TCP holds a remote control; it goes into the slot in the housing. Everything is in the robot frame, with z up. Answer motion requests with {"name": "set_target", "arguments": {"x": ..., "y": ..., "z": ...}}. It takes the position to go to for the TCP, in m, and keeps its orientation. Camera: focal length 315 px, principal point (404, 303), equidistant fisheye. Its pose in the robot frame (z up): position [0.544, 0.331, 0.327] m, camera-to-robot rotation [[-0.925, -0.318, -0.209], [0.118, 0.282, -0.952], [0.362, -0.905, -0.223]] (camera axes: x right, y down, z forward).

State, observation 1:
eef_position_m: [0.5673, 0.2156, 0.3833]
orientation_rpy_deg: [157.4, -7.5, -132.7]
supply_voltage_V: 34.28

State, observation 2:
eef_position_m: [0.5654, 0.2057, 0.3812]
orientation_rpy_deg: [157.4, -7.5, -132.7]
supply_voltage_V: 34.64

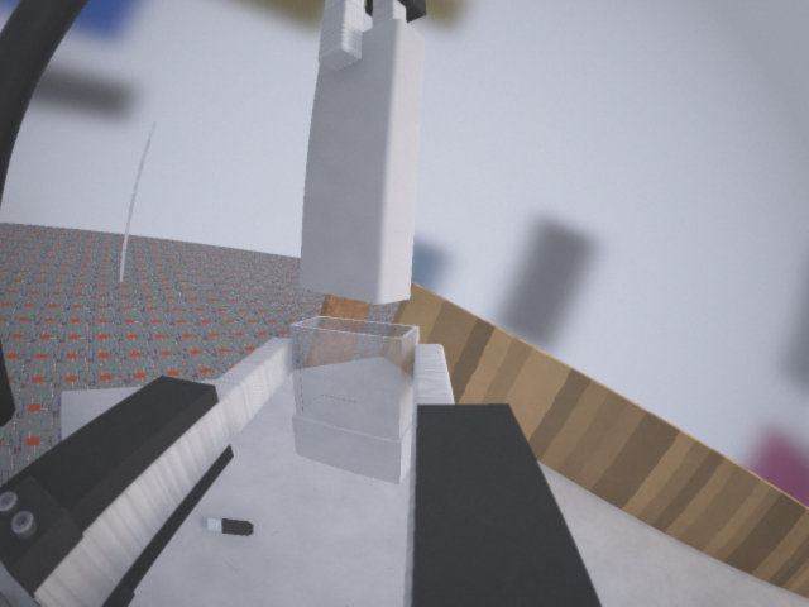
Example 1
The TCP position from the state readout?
[0.5654, 0.2057, 0.3812]

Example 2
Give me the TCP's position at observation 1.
[0.5673, 0.2156, 0.3833]

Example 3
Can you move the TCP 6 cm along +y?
{"name": "set_target", "arguments": {"x": 0.5654, "y": 0.2657, "z": 0.3812}}
